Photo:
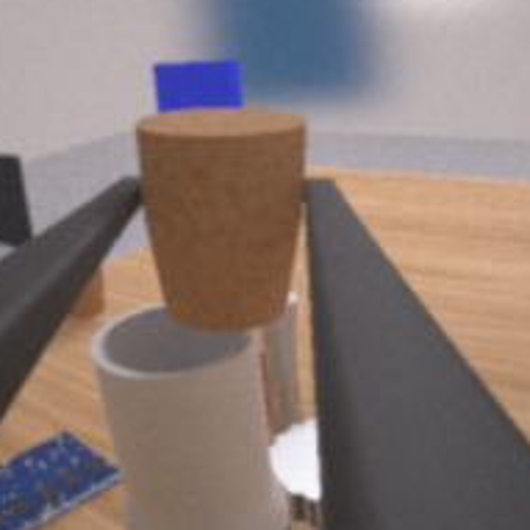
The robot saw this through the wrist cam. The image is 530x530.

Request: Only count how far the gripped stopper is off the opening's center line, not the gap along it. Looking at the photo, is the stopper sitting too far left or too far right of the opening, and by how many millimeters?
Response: Too far right, 13 mm
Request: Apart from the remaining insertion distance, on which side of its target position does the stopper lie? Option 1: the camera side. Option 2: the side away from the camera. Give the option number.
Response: 1
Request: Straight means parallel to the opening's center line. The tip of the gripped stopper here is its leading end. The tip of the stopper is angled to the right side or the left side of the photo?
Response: It is angled to the left side.
